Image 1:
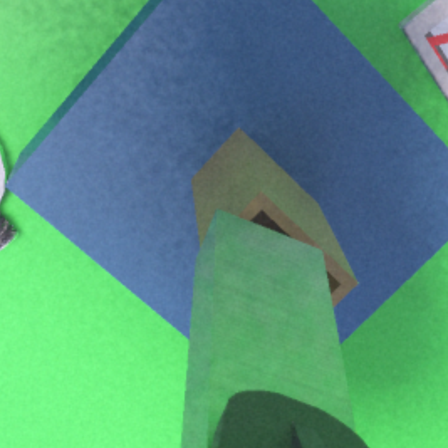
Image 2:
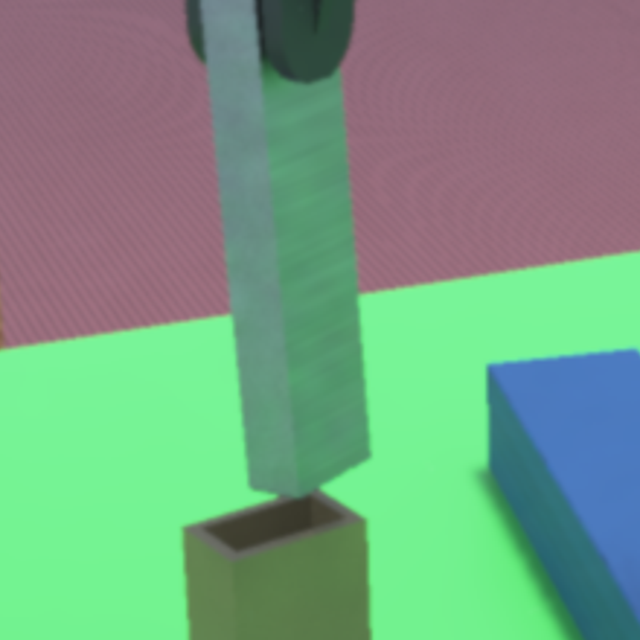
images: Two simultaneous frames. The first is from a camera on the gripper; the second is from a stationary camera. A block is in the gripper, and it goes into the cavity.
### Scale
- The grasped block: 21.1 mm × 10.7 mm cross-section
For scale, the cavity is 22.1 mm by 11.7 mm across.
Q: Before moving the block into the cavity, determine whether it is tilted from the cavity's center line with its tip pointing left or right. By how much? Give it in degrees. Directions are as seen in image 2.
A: 2° right
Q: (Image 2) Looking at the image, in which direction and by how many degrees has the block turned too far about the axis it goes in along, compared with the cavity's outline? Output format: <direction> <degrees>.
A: counterclockwise 22
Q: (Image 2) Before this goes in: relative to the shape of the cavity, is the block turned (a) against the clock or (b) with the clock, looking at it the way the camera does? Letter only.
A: a
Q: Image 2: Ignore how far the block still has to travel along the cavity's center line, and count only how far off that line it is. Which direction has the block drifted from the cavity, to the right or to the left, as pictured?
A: It has drifted to the right.
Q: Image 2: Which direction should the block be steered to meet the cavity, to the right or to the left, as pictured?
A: It should be steered to the left.
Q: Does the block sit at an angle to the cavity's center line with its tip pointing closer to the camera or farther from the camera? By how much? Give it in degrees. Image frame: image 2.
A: 5° closer
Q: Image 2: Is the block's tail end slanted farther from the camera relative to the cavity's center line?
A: Yes
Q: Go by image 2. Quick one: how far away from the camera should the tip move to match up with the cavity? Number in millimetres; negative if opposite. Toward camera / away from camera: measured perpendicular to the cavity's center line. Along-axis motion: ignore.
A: -3
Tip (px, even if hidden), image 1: (258, 254)
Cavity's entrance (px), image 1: (280, 269)
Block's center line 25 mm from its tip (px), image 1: (261, 311)
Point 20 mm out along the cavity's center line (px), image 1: (293, 306)
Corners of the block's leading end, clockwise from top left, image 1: (218, 210), (318, 250), (297, 295), (199, 257)
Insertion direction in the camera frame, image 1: [-0.09, -0.49, 0.87]
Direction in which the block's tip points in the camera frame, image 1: [-0.02, -0.54, 0.84]
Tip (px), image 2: (310, 475)
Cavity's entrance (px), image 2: (274, 522)
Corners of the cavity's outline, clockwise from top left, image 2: (200, 527), (310, 493), (347, 517), (236, 552)
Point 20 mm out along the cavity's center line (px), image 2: (269, 414)
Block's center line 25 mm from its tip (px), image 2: (298, 335)
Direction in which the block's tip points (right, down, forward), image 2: [0.09, 0.93, 0.36]
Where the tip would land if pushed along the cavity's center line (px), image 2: (312, 512)
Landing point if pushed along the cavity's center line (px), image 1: (255, 242)
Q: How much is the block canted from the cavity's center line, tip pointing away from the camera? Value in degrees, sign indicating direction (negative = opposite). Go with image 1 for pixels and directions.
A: -2
